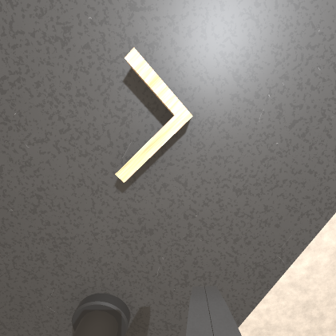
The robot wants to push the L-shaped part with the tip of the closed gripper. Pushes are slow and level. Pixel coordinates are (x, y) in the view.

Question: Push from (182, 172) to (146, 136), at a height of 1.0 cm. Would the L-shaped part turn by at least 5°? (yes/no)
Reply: yes
